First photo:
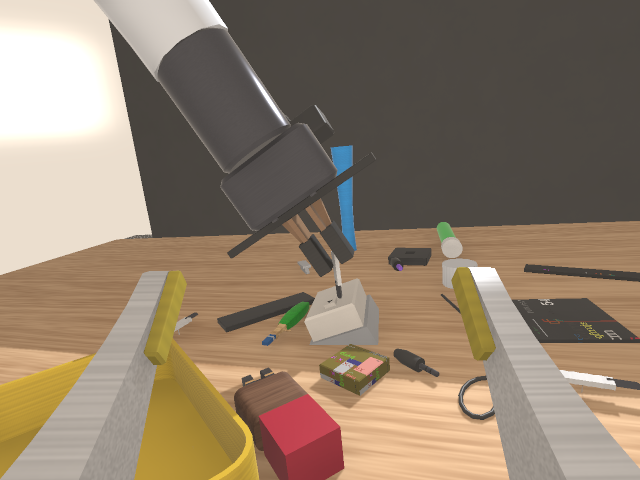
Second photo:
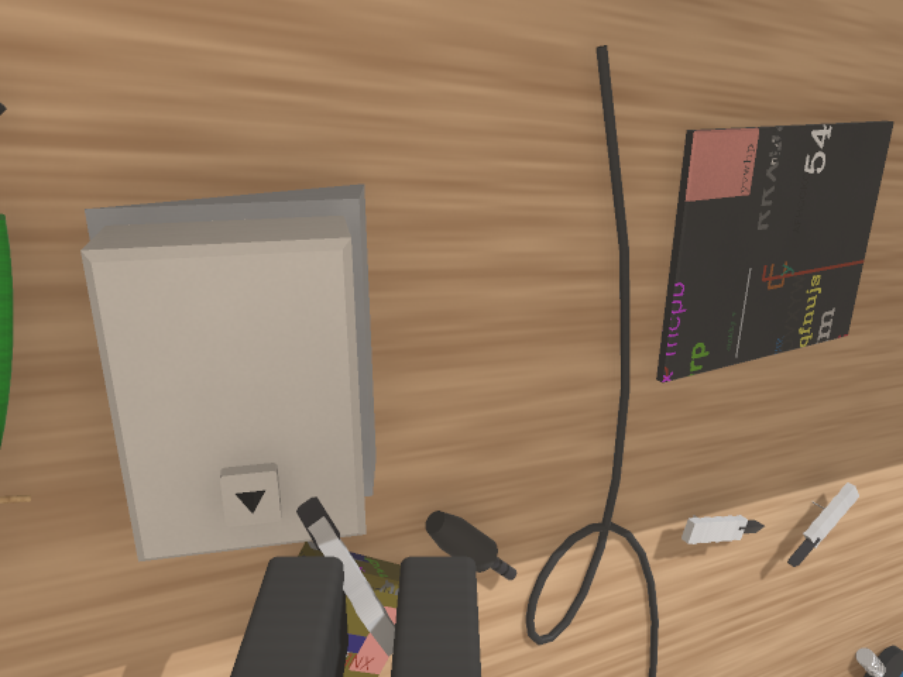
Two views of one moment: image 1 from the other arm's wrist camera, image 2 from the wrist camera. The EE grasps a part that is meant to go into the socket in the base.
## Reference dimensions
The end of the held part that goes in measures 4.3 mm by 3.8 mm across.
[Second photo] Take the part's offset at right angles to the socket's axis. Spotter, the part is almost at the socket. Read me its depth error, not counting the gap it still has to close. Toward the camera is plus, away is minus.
-1.2 mm
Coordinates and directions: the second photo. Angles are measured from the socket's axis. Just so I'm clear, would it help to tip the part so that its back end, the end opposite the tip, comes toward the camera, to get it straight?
No
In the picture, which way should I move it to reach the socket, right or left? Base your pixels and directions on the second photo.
left
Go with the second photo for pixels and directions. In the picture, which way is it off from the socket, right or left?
right
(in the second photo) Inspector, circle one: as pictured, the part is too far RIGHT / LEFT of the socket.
Right
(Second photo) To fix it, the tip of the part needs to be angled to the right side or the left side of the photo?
It needs to be angled to the right side.
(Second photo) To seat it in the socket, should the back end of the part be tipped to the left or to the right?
left
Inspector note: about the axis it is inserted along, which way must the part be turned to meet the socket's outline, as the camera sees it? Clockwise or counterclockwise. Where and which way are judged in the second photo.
clockwise
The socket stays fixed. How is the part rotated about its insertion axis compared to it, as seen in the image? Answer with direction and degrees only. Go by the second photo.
counterclockwise 26 degrees
